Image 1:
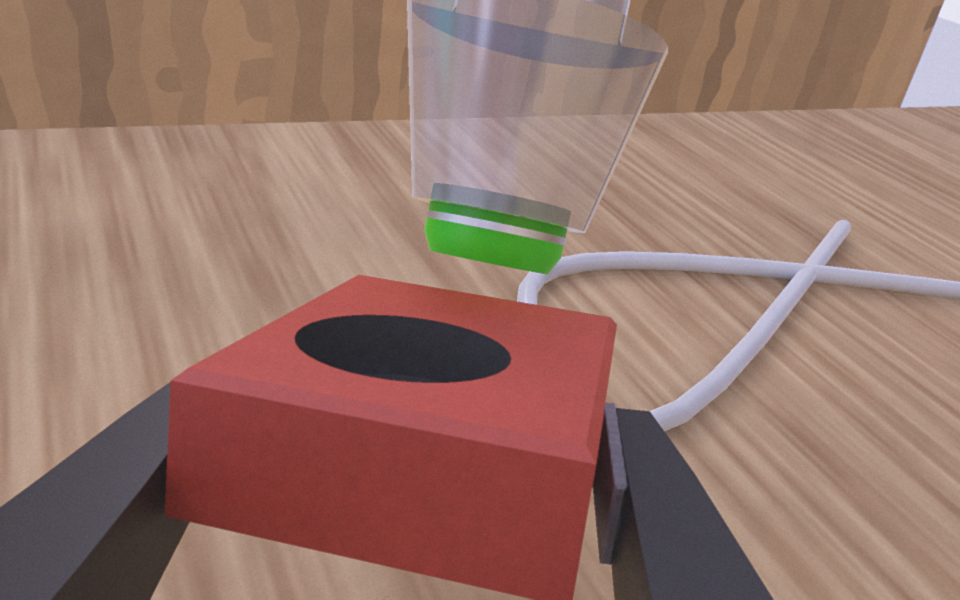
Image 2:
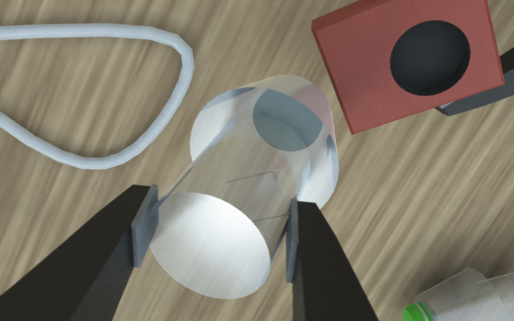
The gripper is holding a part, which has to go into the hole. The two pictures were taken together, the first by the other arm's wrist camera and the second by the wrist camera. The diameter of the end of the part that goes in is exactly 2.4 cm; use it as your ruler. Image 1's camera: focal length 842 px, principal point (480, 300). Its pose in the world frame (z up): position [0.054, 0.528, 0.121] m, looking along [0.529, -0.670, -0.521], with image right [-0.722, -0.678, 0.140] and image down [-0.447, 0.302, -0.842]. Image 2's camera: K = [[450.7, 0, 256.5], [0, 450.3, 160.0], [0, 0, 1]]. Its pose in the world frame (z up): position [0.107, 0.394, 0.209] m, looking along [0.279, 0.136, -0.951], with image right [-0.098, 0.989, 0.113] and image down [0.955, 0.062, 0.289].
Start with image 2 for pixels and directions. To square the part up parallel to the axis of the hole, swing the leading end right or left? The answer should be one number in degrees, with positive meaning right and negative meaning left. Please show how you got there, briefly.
Leading end at (294, 107)
50 mm back along its center line: (249, 179)
If it were straight, that would be at (283, 177)
The difference has a component of 33.9 px left
At about 3.67 px/mm, that's 33.9 / 3.67 = 9.2 mm
Its rear end leans asin(9.2 / 50) = 11° that way, so its leading end points right
=> -11
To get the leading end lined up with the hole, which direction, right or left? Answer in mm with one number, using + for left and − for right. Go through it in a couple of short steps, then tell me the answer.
Leading end at (294, 107), hole at (429, 59)
Gap along the axis ≈ 2.1 mm
Pushed straight in, it lands at (294, 105)
Its miss has a component of 141.2 px left
Scale that way ≈ 2.97 px/mm
Offset = 141.2 / 2.97 = 47.5 mm
=> -47.5
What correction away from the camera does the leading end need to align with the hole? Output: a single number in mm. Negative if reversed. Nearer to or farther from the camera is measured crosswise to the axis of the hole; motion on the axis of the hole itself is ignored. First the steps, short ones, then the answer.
Image 2: leading end at (294, 107), hole at (429, 59)
Image 1: leading end at (489, 262), hole at (404, 345)
Let g be the gap along the axis, d the offset away from image 2's camera, and s the offset to the right in image 2
s ≈ -47.5 mm
In image 2 it looks -14.5 mm out along the axis: 0.34 g + 0.85 d + 0.4 s = -14.5
In image 1 it looks 15.6 mm out along the axis: 0.96 g + 0.11 d - 0.28 s = 15.6
Solving: g = 1.9 mm, d = 4.5 mm
=> -4.5
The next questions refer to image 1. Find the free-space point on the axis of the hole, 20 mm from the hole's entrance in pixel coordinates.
(423, 175)
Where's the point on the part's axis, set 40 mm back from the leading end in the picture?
(536, 29)
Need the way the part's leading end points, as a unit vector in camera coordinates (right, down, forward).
[-0.20, 0.98, 0.06]
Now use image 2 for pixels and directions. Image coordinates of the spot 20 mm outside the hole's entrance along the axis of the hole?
(443, 78)
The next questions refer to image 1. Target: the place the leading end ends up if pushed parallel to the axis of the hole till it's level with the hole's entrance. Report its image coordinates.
(487, 274)
